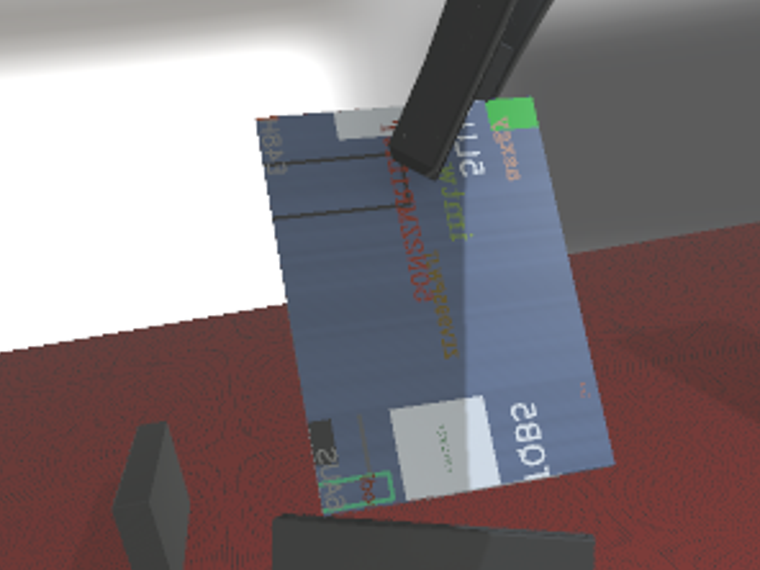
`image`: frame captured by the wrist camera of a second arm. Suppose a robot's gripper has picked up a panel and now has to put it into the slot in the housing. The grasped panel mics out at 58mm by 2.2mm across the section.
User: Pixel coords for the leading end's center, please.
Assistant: (473, 490)

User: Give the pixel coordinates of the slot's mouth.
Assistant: (430, 525)

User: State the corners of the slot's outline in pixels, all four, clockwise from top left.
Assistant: (283, 516), (288, 514), (585, 534), (585, 537)

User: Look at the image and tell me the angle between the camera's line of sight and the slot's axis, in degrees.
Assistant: 79 degrees

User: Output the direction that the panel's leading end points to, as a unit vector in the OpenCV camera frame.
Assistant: [0.19, 0.97, -0.13]

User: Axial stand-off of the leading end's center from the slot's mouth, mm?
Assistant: 6.9 mm

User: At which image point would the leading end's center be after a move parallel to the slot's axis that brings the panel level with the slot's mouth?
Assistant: (472, 525)

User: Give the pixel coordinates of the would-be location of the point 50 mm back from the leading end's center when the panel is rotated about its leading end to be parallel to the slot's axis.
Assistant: (483, 223)

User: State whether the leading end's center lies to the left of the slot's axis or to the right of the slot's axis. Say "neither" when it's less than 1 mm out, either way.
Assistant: right

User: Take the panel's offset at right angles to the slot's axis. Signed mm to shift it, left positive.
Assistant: 8.1 mm

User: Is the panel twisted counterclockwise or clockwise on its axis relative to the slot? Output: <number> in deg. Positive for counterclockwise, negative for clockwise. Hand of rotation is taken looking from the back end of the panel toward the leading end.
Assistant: 22

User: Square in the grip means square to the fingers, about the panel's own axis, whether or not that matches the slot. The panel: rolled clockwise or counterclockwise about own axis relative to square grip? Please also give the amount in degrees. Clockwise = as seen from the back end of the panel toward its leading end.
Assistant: counterclockwise, 27 degrees

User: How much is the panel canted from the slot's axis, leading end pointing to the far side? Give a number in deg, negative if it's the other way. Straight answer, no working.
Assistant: -13

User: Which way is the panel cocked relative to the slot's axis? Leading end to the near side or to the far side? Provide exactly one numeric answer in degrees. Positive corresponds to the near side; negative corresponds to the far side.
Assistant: 13

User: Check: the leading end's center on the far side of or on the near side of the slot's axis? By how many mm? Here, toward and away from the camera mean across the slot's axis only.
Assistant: Can't tell exactly from this view: probably between 4.0 mm to the near side and 7.0 mm to the far side. A closer look or another angle would help.
